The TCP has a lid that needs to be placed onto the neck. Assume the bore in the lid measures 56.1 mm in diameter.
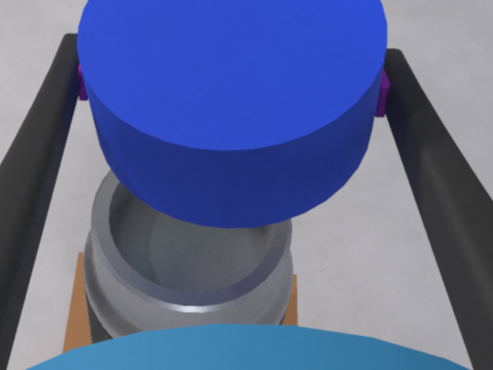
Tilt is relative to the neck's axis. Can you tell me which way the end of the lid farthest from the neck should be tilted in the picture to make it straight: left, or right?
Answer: Right

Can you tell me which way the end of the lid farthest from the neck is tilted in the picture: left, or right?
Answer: Left

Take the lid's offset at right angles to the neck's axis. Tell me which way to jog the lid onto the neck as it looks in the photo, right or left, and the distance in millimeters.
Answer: Left, 6.9 millimeters

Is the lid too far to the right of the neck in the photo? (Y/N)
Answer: Y

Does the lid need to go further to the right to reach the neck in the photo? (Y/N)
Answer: N

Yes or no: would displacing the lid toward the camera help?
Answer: No

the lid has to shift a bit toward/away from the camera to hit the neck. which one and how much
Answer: away, 3.3 mm
